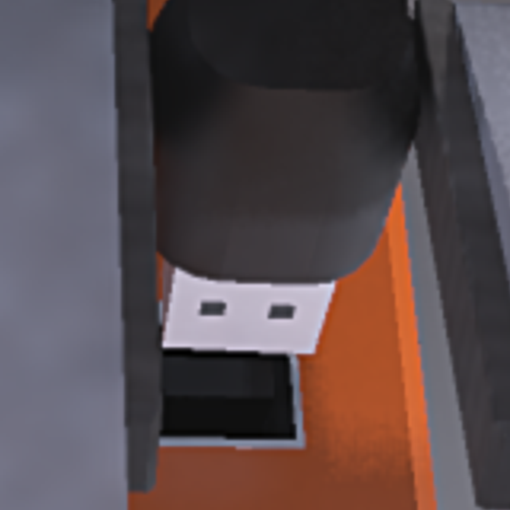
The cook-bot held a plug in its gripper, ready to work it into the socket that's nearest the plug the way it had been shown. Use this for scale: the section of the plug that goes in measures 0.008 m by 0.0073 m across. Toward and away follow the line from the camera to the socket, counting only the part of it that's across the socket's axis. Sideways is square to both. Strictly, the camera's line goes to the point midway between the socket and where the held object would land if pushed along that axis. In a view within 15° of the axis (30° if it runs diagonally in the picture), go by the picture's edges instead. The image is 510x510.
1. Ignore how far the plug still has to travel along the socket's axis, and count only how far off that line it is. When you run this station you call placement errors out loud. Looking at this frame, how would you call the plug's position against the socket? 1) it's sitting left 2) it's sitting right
1
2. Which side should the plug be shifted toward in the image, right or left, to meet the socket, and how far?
Right, 0.7 mm
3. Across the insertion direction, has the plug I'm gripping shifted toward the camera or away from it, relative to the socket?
It has shifted away from the camera.
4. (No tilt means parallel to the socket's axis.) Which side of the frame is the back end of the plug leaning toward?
Left
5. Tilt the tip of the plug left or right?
Left
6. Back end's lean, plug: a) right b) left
b
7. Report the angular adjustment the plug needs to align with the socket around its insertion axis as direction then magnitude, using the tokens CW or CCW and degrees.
CCW 2
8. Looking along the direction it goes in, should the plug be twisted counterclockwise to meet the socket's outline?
Yes.
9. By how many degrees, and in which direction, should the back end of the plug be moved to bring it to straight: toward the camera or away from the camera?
3°, toward the camera
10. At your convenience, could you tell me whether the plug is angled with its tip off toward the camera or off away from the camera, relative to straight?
Toward
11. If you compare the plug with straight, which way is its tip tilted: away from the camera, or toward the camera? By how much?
Toward the camera, 3 degrees
